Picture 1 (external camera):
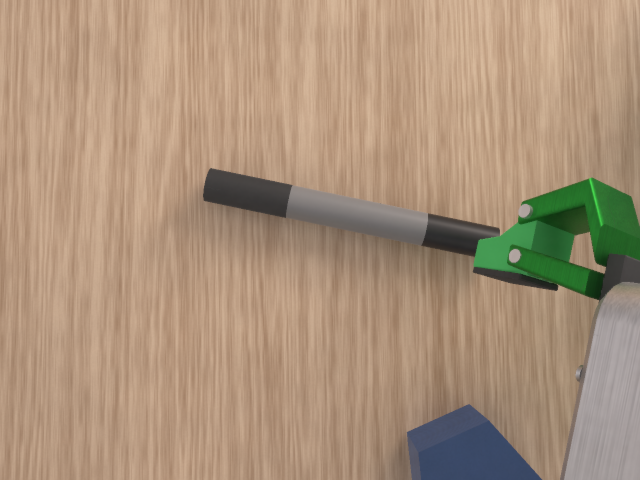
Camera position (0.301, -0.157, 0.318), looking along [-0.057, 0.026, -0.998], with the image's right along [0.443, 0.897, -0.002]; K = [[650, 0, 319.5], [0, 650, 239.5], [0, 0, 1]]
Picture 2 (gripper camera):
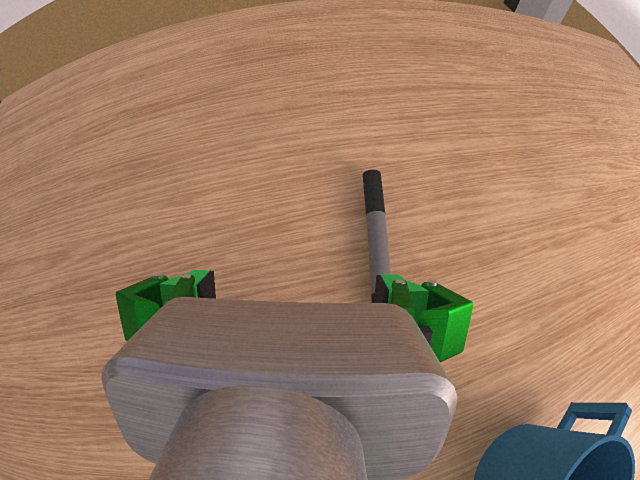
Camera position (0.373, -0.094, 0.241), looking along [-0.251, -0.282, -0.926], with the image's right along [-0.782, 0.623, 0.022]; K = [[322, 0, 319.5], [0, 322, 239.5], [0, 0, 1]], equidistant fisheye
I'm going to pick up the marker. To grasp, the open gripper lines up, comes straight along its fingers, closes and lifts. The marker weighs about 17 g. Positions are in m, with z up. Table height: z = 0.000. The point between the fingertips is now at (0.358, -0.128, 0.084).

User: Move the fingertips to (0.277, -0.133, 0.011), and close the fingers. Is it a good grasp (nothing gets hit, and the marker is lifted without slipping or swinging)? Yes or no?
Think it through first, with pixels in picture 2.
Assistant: Open fingertips: (327, 243) and (427, 245)
Their height above the table: 0.011 m
Way in: clear.
The fingers overlap it by 0.013 m from their tips.
Width at the pads: 0.015 m
Once gripped, the pads press on it head-on.
Weight: about 17 g
Center of mass: (378, 249)
The pads can hold that.
Answer: Yes

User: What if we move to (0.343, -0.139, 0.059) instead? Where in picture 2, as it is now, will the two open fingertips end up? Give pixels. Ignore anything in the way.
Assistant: (237, 269) and (373, 272)

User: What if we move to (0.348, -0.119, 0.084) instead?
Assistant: (240, 291) and (399, 293)
